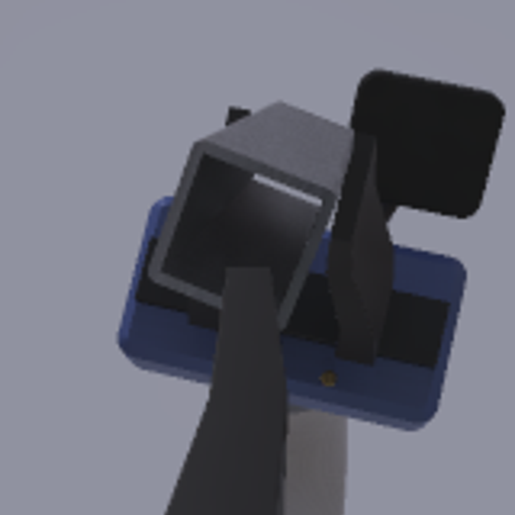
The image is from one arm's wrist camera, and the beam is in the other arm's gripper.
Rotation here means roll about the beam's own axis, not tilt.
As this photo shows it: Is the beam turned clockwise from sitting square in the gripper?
yes
